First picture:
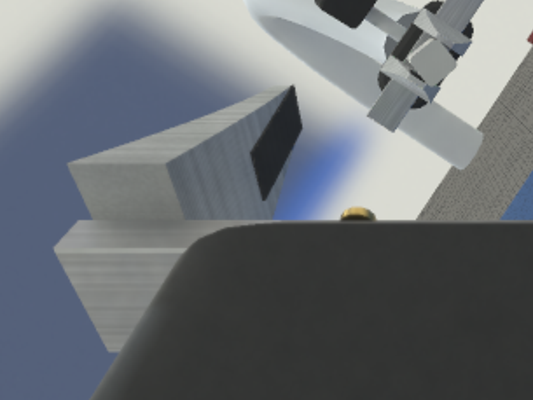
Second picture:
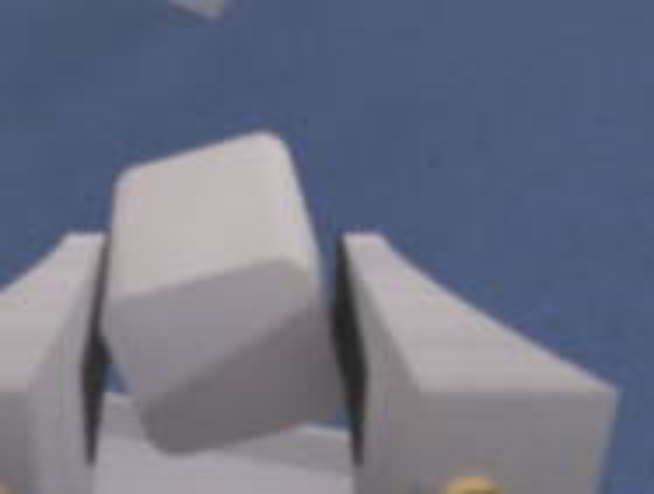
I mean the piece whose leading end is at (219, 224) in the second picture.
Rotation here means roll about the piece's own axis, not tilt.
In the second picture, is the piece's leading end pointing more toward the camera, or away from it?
Away
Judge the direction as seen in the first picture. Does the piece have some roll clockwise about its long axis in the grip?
Yes
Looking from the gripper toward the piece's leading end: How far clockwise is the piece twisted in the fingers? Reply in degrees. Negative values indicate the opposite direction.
-17
